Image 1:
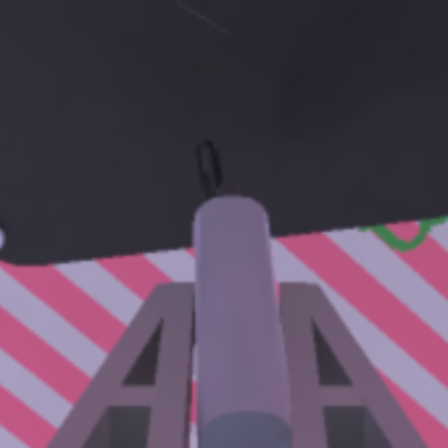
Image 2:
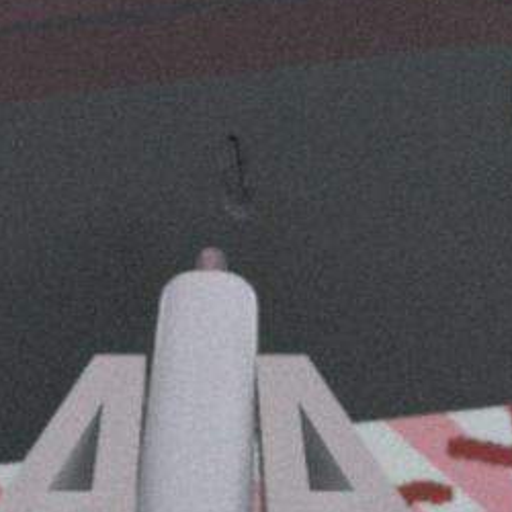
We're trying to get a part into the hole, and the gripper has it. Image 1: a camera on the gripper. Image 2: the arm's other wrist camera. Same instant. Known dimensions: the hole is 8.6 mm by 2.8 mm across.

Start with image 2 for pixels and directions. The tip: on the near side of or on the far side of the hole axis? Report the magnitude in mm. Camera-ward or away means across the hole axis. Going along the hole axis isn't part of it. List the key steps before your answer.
Image 2: tip at (211, 290), hole at (235, 176)
Image 1: tip at (228, 213), hole at (210, 172)
Let g be the gap along the axis, d the offset away from image 2's camera, and s the offset to the right in image 2
s ≈ -2.5 mm
In image 2 it looks 9.6 mm out along the axis: 0.39 g + 0.92 d + 0.02 s = 9.6
In image 1 it looks 4.5 mm out along the axis: 0.43 g - 0.9 d + 0.06 s = 4.5
Solving: g = 17.4 mm, d = 3.1 mm
Answer: 3.1 mm to the far side
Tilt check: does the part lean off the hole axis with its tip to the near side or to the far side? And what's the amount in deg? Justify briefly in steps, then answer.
If it were straight, the part would be seen about 27° from end-on
It's seen about 28° from end-on
Its tail end leans 28 - 27 = 1° to the far side, so its tip points to the near side
Answer: 1 deg to the near side
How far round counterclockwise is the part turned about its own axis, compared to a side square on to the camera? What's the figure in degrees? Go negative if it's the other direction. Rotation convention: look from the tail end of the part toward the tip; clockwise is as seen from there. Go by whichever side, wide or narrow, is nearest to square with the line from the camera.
3
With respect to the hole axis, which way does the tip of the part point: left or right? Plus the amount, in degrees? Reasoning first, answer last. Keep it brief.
Tip at (211, 290)
30 mm back along its center line: (198, 491)
If it were straight, that would be at (213, 485)
The difference has a component of 15.5 px left
At about 14.38 px/mm, that's 15.5 / 14.38 = 1.1 mm
Its tail end leans asin(1.1 / 30) = 2° that way, so its tip points right
Answer: 2 deg right
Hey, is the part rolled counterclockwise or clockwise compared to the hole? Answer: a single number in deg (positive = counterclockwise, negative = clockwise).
-8
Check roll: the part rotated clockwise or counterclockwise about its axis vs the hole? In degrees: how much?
8 deg clockwise
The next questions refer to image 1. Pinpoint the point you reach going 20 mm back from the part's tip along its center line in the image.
(235, 304)
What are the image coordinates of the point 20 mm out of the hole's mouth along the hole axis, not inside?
(207, 250)
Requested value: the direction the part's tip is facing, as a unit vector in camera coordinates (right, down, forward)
[-0.04, -0.33, 0.94]
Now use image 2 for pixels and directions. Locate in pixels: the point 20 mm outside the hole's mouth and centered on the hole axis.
(240, 269)
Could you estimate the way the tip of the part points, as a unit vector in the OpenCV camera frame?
[0.04, -0.34, 0.94]
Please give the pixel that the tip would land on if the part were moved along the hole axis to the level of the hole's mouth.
(210, 208)
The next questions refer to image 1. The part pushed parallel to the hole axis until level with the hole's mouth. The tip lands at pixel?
(229, 148)
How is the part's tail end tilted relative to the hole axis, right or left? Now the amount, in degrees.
2 deg right
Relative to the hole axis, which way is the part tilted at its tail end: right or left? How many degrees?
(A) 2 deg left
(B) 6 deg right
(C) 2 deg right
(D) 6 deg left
C
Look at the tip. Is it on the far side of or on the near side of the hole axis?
near side
